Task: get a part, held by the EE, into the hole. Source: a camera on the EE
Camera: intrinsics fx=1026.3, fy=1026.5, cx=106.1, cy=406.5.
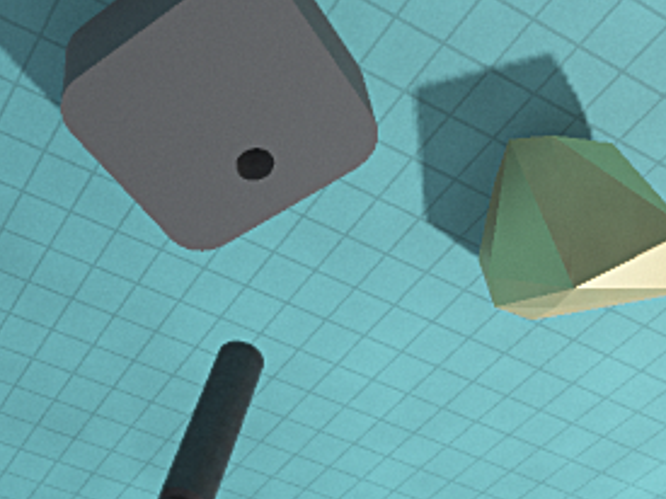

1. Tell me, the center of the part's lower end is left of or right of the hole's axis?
left
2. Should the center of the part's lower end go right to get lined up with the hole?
yes
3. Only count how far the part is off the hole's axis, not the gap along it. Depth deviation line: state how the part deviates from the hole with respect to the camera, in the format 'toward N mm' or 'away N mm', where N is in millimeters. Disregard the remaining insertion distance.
toward 13.1 mm
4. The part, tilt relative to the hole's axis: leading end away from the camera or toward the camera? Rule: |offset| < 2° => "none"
away
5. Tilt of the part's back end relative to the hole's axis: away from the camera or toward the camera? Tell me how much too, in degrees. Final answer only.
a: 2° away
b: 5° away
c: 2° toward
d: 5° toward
d
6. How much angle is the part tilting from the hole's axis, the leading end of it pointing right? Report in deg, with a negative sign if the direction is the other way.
18
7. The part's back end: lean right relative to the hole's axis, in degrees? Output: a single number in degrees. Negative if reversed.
-18
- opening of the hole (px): [254, 164]
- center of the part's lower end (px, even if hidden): [242, 355]
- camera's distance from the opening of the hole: 21.3 cm
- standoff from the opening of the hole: 66.0 mm
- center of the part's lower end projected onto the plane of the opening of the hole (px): [218, 112]
